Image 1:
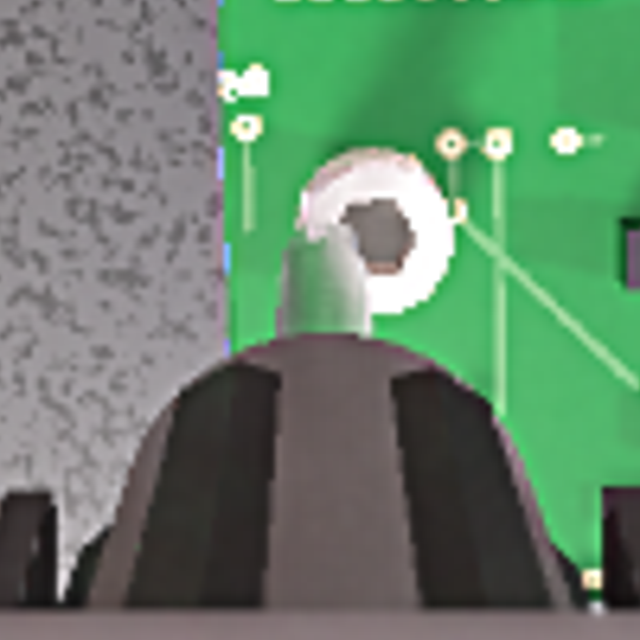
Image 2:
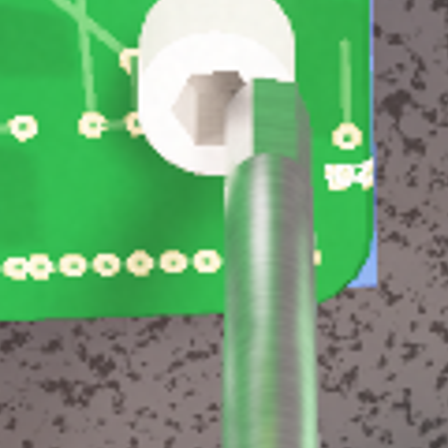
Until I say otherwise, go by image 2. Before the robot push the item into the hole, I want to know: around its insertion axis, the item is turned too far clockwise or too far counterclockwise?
Too far clockwise

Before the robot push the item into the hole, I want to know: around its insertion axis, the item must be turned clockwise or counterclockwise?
Counterclockwise

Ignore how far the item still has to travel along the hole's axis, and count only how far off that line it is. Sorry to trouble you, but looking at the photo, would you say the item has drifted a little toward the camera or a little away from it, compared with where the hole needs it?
toward

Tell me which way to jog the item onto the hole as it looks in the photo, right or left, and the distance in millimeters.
Left, 3.4 millimeters

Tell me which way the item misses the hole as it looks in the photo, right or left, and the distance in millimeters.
Right, 3.4 millimeters

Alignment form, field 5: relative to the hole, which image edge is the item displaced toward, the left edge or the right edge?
Right edge
